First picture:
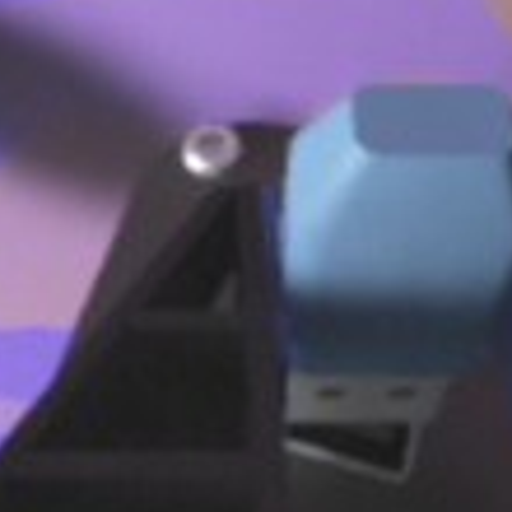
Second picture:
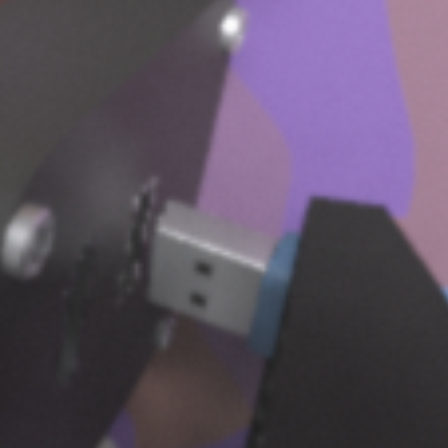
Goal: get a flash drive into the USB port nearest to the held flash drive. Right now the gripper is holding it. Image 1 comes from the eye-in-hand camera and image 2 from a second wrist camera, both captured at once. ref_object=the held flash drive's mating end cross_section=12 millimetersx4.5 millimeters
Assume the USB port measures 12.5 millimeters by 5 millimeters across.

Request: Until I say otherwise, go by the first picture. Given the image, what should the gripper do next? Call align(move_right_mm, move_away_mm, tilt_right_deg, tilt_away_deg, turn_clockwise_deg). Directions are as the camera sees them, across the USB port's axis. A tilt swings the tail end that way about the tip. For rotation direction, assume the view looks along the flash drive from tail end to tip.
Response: align(-1.4, -1.9, -1, 1, 19)
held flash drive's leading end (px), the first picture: (355, 394)
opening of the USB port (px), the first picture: (330, 422)
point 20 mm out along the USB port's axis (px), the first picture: (355, 300)
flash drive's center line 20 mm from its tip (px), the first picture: (389, 274)
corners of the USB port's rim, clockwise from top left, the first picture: (263, 371), (415, 417), (401, 476), (245, 427)
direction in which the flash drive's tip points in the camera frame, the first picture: [0.00, 0.59, 0.80]
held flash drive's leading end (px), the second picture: (158, 250)
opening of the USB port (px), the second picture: (136, 242)
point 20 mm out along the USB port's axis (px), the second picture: (320, 304)
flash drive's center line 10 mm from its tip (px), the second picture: (247, 283)
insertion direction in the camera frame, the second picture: [-0.95, -0.32, 0.02]
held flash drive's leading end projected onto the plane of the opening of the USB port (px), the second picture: (140, 244)
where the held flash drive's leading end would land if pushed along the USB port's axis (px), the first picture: (353, 405)
